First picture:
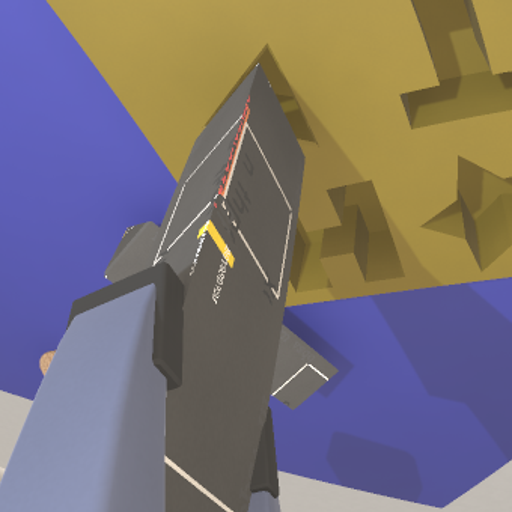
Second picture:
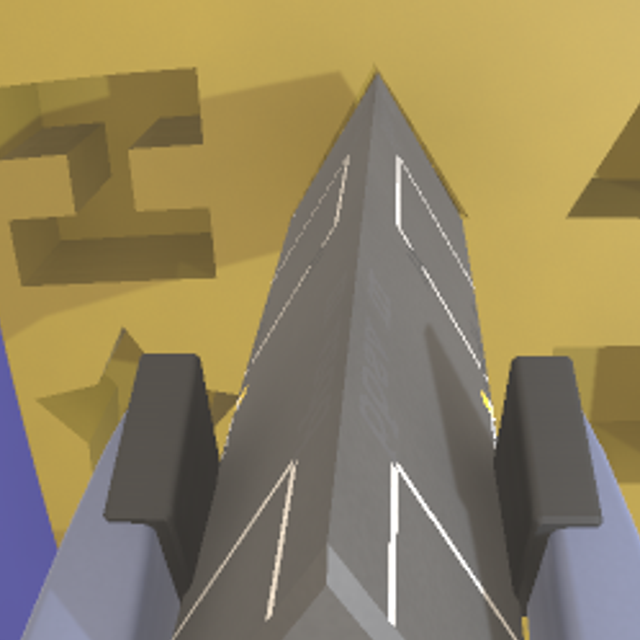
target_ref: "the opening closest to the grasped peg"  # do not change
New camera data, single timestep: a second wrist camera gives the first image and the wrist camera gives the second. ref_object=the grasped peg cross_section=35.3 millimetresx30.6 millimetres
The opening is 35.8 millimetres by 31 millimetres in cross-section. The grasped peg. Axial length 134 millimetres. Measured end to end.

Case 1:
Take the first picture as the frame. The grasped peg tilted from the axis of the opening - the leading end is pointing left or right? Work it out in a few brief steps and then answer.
Leading end at [253, 119]
50 mm back along its center line: [224, 224]
If it were straight, that would be at [214, 222]
The difference has a component of 10.1 px right
At about 4.22 px/mm, that's 10.1 / 4.22 = 2.4 mm
Its rear end leans asin(2.4 / 50) = 3° that way, so its leading end points left
Answer: Left

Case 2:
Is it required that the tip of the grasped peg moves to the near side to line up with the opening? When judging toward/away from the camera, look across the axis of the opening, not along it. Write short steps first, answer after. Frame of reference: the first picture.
The first picture: leading end at [253, 119], opening at [262, 107]
The second picture: leading end at [377, 169], opening at [377, 169]
Let g be the gap along the axis, d the offset away from the first picture's camera, and s the offset to the right in the first picture
s ≈ -1.4 mm
In the first picture it looks 4.5 mm out along the axis: 0.5 g + 0.87 d + 0.01 s = 4.5
In the second picture it looks 0.0 mm out along the axis: 0.28 g - 0.66 d + 0.7 s = 0.0
Solving: g = 6.7 mm, d = 1.3 mm
Answer: Yes

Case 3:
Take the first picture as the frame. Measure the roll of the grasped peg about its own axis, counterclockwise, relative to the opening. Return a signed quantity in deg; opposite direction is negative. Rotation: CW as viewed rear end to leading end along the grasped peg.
-2
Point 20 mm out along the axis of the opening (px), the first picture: [251, 139]
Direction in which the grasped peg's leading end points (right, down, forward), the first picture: [0.24, -0.81, 0.53]
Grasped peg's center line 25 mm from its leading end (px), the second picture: [374, 213]
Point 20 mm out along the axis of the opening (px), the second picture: [378, 198]
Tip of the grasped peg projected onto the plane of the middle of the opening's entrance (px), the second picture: [377, 161]
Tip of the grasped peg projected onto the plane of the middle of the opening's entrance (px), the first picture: [257, 109]
